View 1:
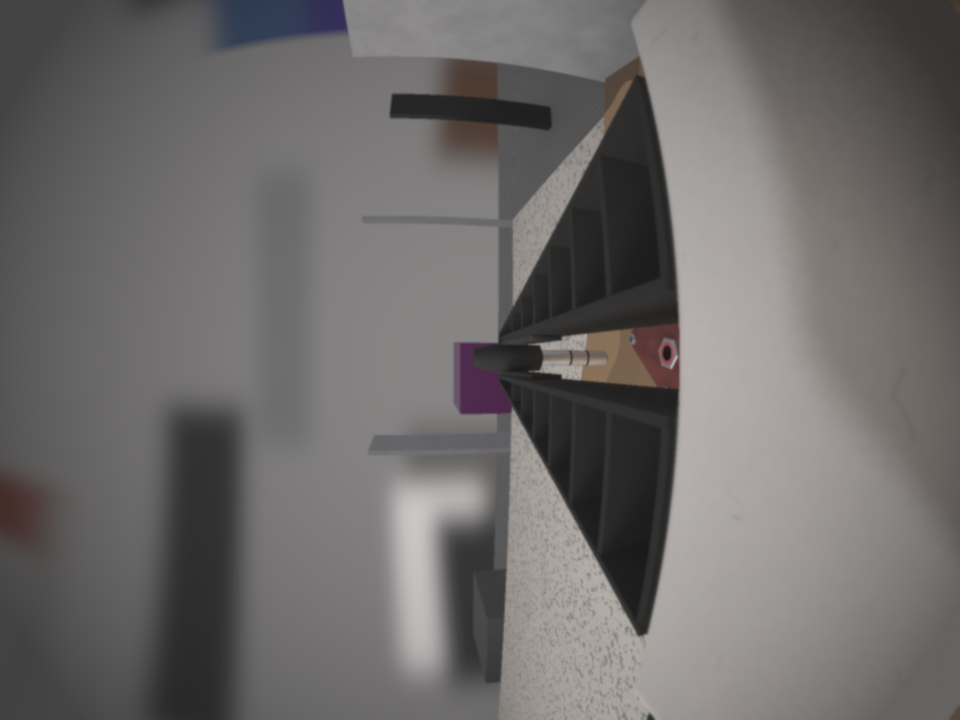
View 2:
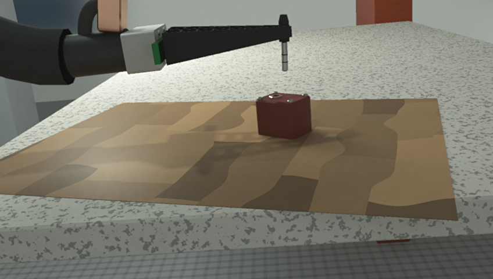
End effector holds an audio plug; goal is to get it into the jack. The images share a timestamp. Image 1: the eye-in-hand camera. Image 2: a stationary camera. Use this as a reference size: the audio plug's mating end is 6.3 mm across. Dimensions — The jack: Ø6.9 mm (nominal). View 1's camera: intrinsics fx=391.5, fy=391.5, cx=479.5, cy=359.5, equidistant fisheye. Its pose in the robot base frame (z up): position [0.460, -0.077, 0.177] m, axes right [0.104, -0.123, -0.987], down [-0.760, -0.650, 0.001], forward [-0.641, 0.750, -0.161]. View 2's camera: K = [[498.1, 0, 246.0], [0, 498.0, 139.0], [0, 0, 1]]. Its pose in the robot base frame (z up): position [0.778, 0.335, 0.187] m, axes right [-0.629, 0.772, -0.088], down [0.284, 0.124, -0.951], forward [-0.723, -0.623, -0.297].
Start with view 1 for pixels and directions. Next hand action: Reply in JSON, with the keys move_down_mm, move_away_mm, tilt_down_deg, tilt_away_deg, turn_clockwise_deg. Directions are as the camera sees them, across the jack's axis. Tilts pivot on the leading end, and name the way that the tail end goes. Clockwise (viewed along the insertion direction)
{"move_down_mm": -2.1, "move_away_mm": -11.4, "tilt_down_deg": 0, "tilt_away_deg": -2, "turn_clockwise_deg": 0}
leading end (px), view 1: (605, 357)
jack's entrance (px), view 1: (667, 353)
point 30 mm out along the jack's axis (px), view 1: (606, 352)
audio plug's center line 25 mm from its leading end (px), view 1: (550, 357)
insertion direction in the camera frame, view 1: [0.99, 0.00, 0.16]
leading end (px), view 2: (285, 71)
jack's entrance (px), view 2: (275, 95)
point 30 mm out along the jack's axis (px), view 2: (273, 67)
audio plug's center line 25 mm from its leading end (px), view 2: (284, 46)
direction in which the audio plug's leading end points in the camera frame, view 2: [0.05, 0.95, 0.30]
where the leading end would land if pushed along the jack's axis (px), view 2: (286, 94)
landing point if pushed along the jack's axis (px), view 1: (652, 357)
